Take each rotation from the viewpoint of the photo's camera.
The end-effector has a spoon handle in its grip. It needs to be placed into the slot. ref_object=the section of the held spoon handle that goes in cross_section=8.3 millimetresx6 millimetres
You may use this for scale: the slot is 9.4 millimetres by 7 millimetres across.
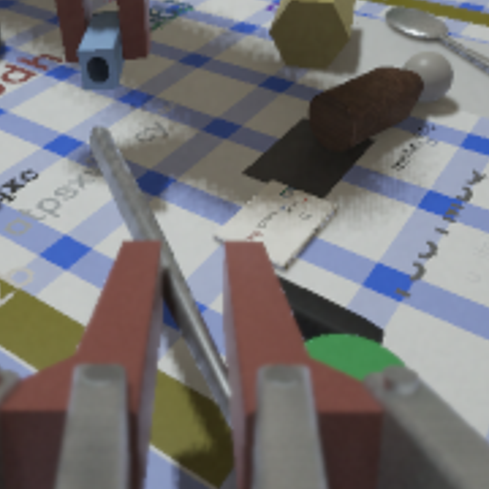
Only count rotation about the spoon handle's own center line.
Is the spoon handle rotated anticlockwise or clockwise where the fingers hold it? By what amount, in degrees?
18° clockwise
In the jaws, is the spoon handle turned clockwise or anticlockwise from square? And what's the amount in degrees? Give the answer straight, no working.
18° clockwise
